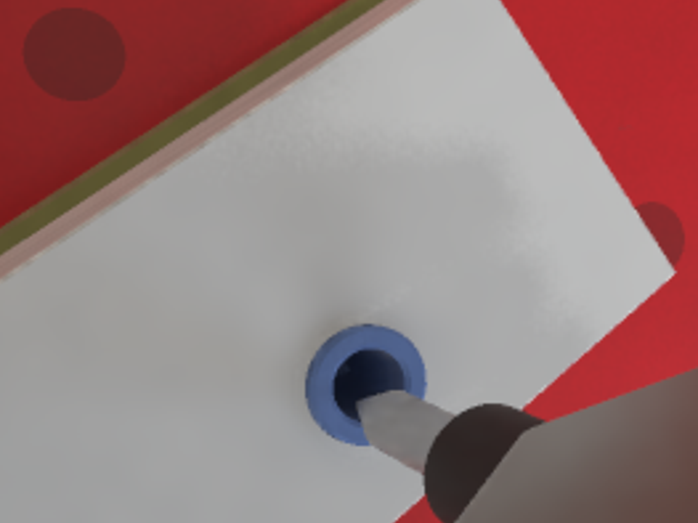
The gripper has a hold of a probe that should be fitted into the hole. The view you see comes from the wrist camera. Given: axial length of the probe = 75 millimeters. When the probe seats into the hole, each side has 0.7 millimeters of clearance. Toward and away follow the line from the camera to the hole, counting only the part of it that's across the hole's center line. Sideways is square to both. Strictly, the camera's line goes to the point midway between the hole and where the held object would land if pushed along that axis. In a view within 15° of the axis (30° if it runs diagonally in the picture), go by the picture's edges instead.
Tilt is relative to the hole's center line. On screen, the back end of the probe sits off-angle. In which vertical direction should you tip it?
Up

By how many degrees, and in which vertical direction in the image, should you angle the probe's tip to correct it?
3° down

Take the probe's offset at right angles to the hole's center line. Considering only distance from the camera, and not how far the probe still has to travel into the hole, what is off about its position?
It is too close to the camera

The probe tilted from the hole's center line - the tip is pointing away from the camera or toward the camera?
Toward

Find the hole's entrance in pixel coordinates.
(370, 385)

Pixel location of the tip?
(360, 404)

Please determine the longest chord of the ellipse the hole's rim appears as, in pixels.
76

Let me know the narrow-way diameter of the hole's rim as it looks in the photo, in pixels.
70

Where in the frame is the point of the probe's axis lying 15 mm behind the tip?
(424, 437)

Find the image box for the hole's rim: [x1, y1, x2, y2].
[334, 349, 406, 423]

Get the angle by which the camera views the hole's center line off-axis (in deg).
19

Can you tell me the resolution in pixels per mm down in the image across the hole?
11.1

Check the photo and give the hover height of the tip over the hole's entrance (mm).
1.3

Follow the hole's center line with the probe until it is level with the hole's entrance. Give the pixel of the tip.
(356, 402)
